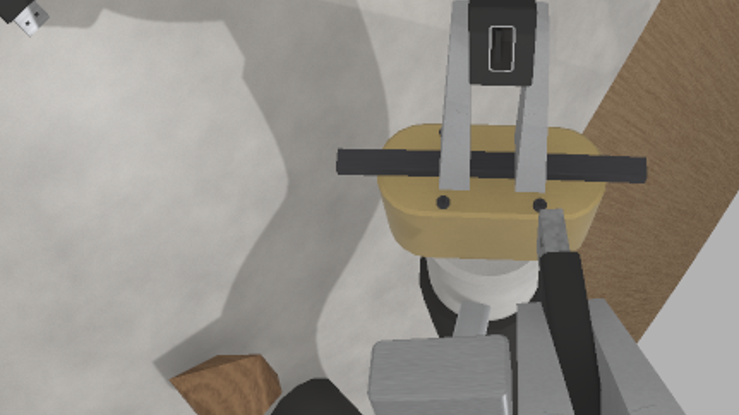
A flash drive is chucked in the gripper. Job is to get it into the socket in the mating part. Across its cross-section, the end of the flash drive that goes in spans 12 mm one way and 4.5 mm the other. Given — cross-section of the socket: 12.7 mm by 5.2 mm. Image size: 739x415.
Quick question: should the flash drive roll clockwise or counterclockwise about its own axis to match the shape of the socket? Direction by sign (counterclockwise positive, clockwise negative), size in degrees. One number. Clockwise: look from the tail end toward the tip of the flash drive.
-2
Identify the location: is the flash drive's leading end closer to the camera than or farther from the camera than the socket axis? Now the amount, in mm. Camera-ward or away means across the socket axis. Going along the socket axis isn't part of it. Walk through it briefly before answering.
Tip at [549, 228], socket at [501, 49]
Gap along the axis ≈ 51.6 mm
Pushed straight in, it lands at [537, 63]
Its miss has a component of 16.1 px farther from the camera
Scale that way ≈ 3.34 px/mm
Offset = 16.1 / 3.34 = 4.8 mm
Answer: Farther, 4.8 mm
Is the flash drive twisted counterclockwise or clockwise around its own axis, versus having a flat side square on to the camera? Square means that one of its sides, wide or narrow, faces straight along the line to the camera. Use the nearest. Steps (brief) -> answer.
Across its tip, its midline runs from [537, 229] to [560, 228]
Square to the camera, that would run from [537, 230] to [560, 226]
So it's rolled about 9° clockwise
Answer: Clockwise
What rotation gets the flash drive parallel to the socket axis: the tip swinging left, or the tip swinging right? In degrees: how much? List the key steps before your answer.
Tip at [549, 228]
30 mm back along its center line: [568, 365]
If it were straight, that would be at [554, 365]
The difference has a component of 14.2 px right
At about 5.87 px/mm, that's 14.2 / 5.87 = 2.4 mm
Its tail end leans asin(2.4 / 30) = 5° that way, so its tip points left
Answer: Right, 5°
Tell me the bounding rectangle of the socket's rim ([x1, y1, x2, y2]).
[490, 26, 513, 70]
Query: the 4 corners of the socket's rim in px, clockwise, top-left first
[491, 26], [513, 27], [511, 70], [490, 69]
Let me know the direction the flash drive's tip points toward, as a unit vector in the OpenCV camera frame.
[0.03, -0.79, 0.62]
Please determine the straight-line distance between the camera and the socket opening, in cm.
18.1 cm
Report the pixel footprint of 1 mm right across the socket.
4.2
